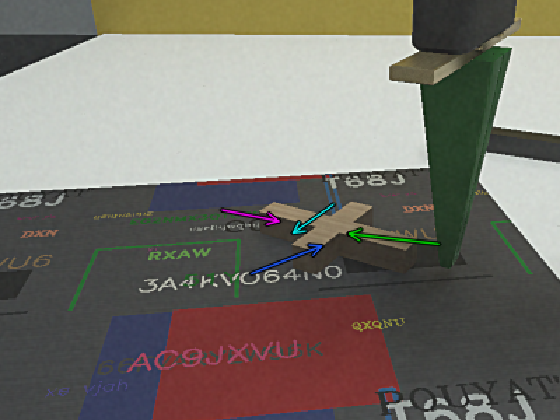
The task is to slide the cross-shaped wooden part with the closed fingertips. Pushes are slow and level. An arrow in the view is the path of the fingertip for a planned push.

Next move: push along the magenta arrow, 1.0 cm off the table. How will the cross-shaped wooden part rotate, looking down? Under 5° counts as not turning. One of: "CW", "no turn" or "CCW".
no turn
